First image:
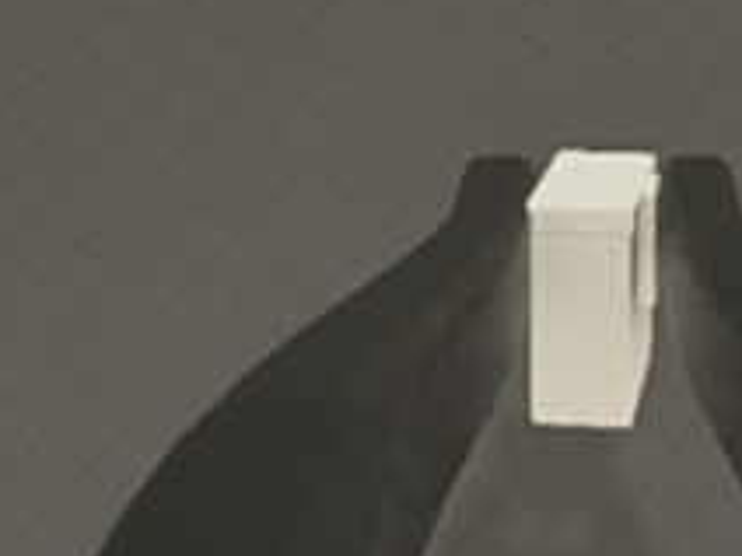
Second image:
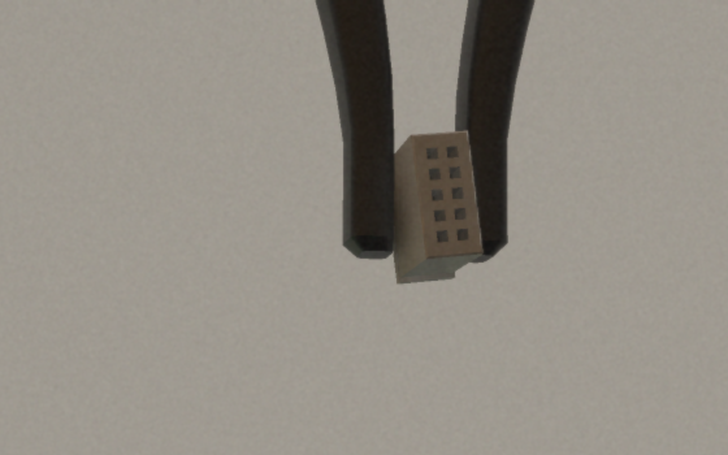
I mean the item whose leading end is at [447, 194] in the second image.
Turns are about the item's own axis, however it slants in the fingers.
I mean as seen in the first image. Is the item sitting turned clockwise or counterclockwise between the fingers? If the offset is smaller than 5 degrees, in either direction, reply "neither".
clockwise

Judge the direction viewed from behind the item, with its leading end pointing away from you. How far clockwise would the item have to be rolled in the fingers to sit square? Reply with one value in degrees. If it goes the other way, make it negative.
-7

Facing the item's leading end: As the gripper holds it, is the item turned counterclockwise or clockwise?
counterclockwise
